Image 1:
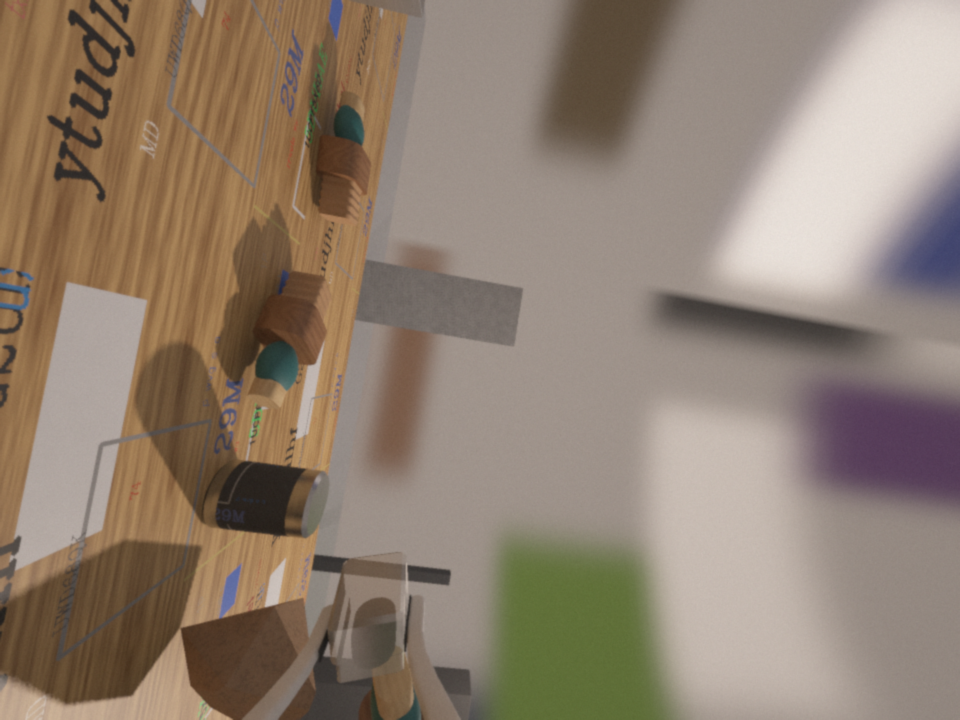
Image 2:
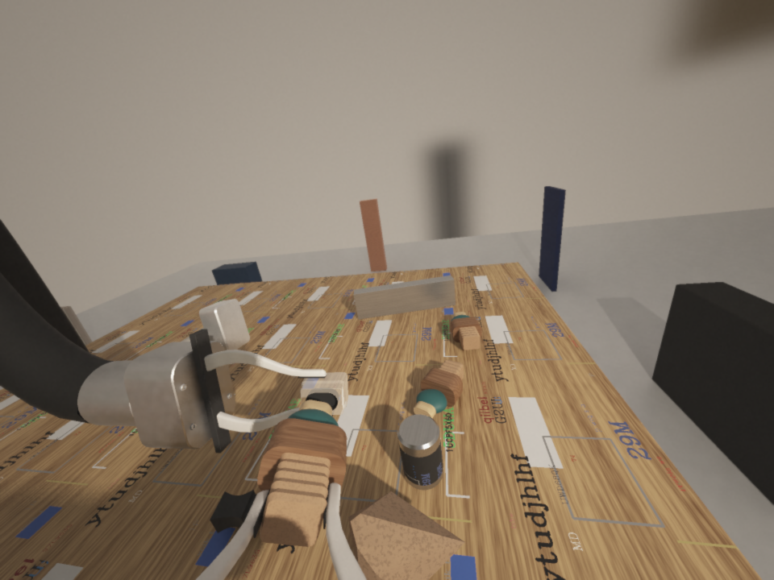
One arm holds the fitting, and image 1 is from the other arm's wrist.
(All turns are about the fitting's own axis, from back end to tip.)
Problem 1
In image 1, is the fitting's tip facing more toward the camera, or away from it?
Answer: Toward

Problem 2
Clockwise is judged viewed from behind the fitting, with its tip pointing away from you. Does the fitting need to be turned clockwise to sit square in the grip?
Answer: No

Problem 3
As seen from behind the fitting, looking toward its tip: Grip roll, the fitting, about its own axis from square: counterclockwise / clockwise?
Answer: Clockwise
